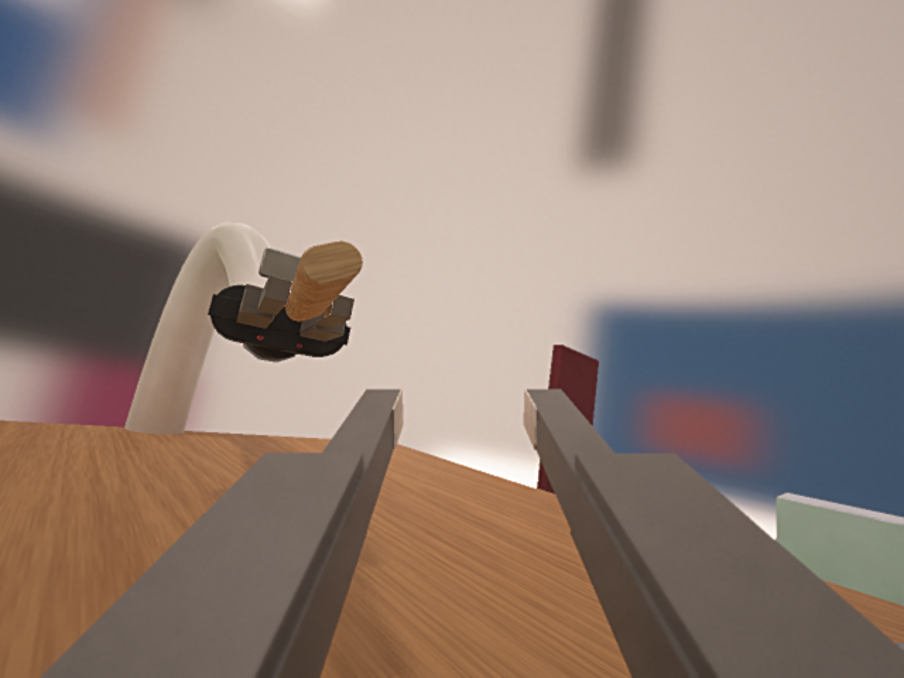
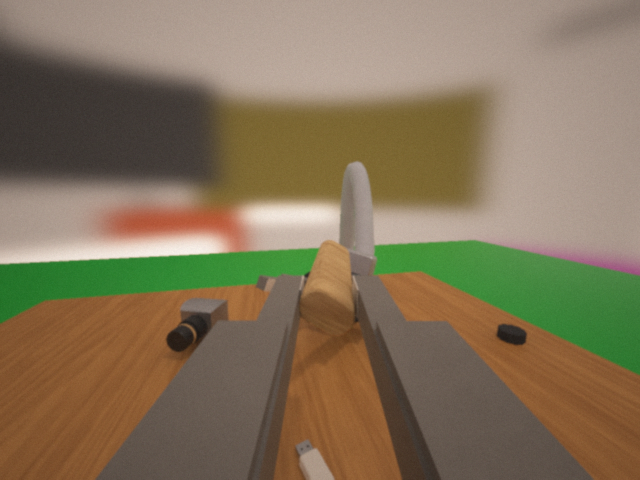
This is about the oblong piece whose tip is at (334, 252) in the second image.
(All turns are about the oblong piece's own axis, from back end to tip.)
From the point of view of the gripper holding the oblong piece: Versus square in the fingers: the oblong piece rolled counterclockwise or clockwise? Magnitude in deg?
31° clockwise
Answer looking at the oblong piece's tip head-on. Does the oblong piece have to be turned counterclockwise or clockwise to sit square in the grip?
Clockwise
